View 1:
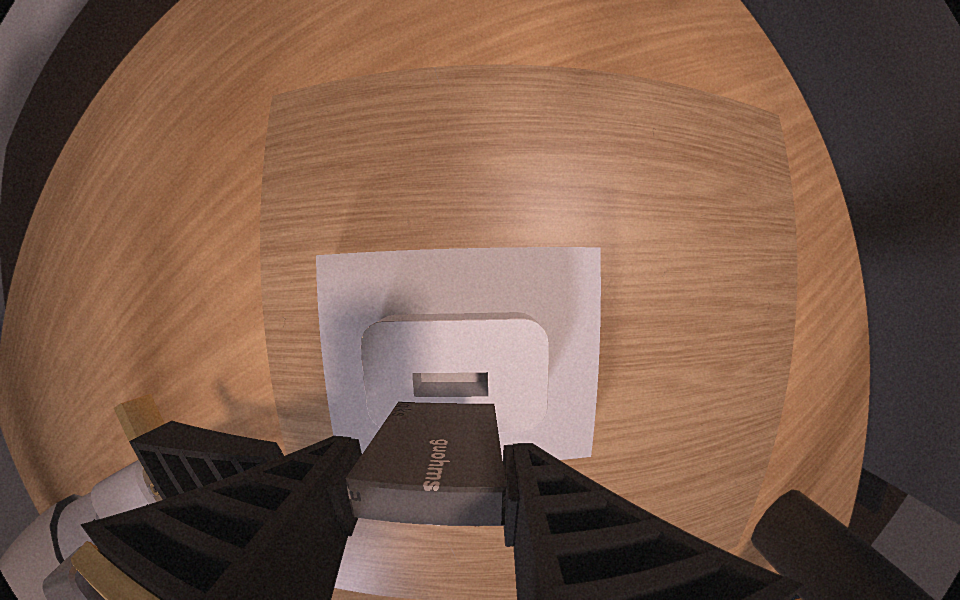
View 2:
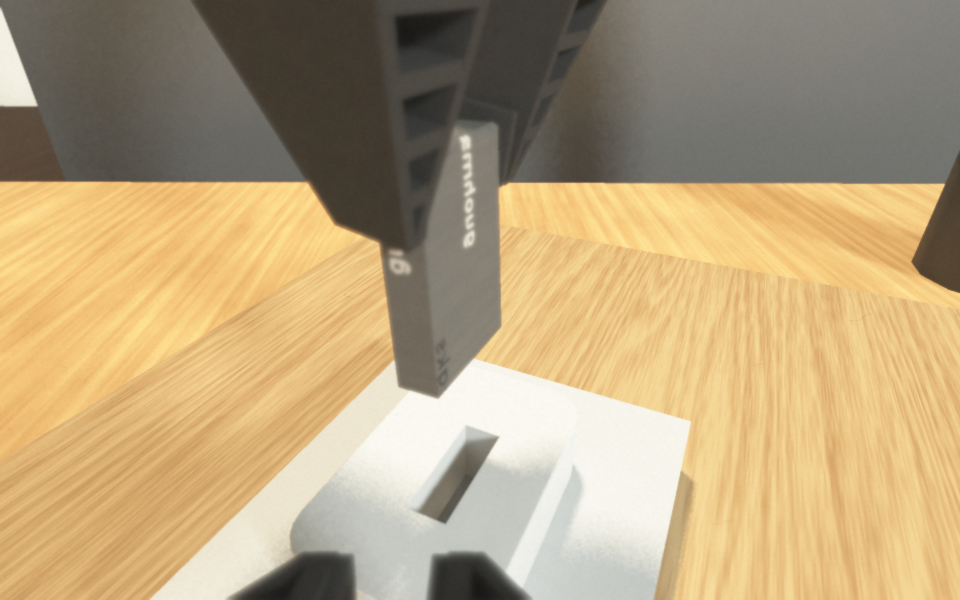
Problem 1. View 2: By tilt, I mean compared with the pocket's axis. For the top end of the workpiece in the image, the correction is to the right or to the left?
right
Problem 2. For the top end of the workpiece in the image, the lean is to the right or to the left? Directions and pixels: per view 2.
left
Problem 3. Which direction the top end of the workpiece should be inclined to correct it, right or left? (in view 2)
It should be inclined to the right.
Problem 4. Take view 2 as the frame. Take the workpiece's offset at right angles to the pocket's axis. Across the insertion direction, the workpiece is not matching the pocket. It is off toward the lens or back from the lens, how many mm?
Back from the lens, 1.8 mm.
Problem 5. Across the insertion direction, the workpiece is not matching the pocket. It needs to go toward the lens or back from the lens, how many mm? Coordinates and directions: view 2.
Toward the lens, 1.8 mm.
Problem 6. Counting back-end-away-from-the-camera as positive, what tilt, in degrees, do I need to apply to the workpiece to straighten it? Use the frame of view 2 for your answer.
-2 degrees
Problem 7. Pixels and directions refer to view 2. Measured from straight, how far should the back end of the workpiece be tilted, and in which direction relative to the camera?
2°, toward the camera
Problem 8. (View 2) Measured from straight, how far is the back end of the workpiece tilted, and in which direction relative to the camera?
2°, away from the camera
